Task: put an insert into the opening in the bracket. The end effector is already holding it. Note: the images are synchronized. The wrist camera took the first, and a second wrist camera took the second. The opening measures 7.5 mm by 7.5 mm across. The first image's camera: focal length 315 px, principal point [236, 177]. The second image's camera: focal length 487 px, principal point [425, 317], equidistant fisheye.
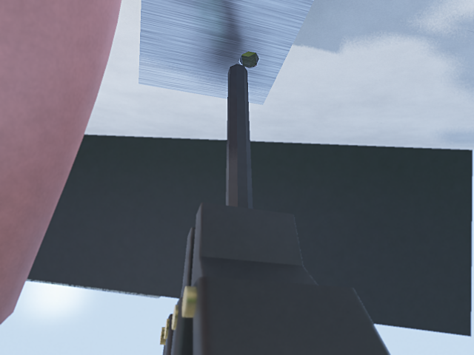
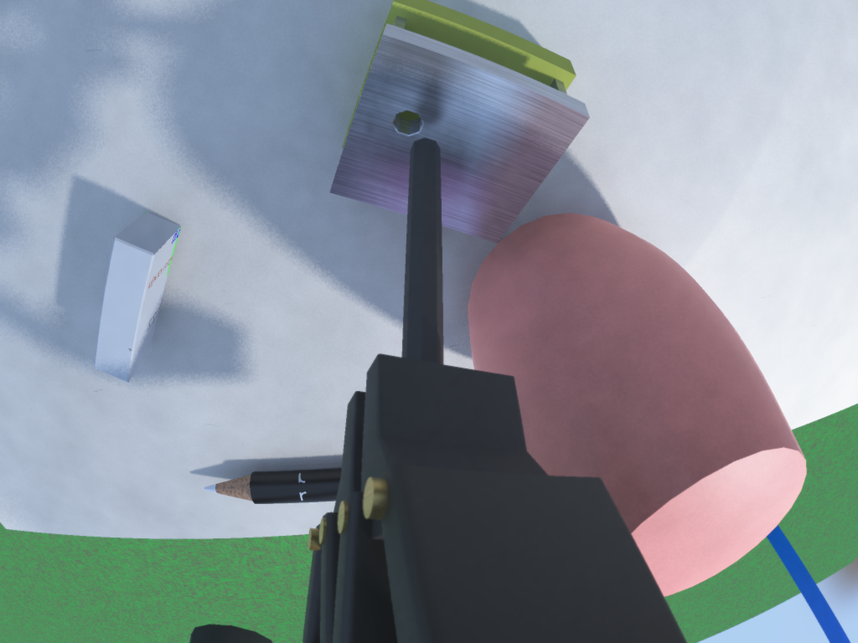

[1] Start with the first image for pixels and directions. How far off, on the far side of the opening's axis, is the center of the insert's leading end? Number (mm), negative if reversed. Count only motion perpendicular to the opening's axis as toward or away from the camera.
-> -2.2
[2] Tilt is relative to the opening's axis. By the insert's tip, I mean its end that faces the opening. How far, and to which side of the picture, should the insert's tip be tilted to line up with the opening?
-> 3° to the left
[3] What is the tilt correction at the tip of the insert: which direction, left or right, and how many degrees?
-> Left, 3°
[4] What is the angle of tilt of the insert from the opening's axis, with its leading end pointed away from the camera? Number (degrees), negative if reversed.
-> 3
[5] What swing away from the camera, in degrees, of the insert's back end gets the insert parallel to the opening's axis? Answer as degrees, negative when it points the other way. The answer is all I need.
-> 3
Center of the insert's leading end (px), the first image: [237, 72]
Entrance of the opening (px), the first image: [249, 60]
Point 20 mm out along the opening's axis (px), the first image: [253, 95]
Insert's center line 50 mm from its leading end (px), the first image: [238, 179]
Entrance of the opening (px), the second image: [407, 123]
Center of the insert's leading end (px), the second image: [425, 149]
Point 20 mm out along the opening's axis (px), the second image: [400, 168]
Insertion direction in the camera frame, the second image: [0.06, -0.83, 0.56]
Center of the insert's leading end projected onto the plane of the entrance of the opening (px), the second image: [427, 130]
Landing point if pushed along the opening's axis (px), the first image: [236, 57]
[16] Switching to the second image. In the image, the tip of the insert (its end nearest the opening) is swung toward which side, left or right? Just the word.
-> left
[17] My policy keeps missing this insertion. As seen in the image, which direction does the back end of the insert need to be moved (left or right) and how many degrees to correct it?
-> Left, 3 degrees
